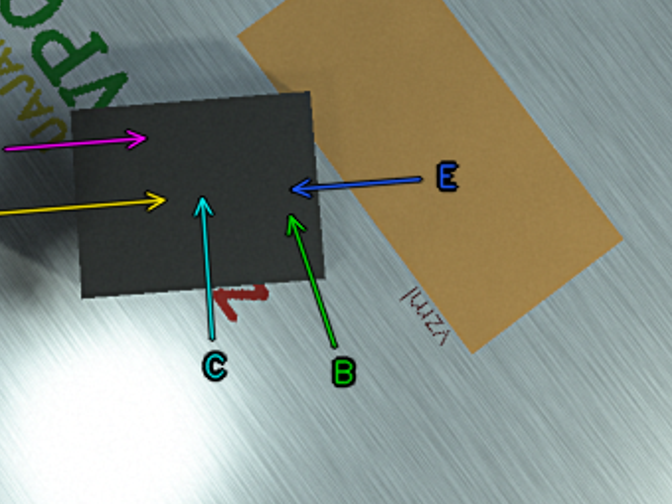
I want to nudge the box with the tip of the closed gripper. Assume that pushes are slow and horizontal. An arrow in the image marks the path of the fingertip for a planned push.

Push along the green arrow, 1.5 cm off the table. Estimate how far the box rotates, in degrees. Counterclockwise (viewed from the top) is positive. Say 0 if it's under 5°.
25
